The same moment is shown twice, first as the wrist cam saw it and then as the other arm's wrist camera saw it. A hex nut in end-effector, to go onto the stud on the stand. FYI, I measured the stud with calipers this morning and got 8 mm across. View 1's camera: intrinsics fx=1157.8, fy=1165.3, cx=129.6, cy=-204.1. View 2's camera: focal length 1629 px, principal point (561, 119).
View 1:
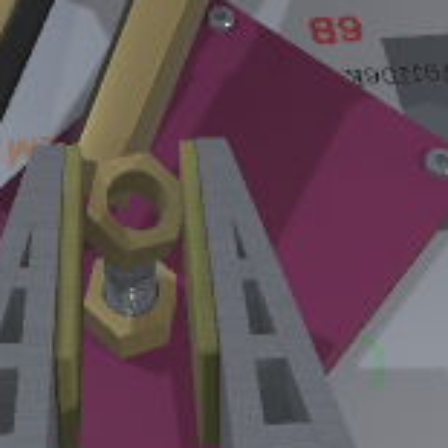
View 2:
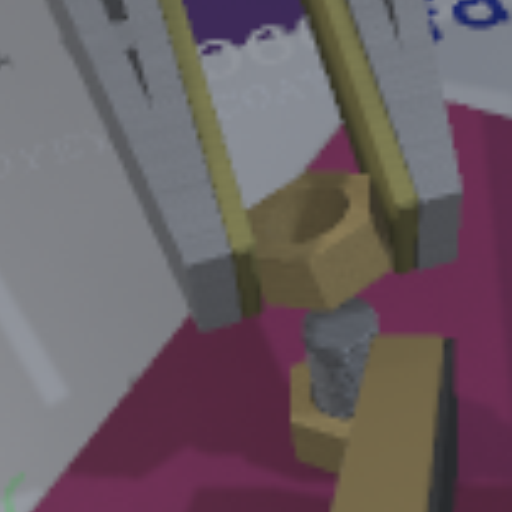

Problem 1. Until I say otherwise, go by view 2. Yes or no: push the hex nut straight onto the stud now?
No. Tilt the hex nut's top 12° to the right and 7° toward the viewer, pivoting on its bottom. Then push it straight on.
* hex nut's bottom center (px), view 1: (128, 221)
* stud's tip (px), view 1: (129, 251)
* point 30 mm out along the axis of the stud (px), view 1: (124, 124)
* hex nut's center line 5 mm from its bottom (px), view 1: (134, 205)
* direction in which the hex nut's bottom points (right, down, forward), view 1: [-0.18, 0.68, 0.71]
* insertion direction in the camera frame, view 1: [0.02, 0.79, 0.61]
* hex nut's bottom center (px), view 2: (330, 265)
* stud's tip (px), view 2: (339, 320)
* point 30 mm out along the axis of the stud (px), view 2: (304, 95)
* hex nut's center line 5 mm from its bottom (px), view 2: (313, 228)
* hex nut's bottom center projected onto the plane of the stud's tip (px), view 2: (338, 320)
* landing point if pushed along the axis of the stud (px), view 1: (129, 252)

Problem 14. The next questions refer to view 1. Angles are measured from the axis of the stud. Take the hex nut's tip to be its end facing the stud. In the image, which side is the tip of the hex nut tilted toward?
Left
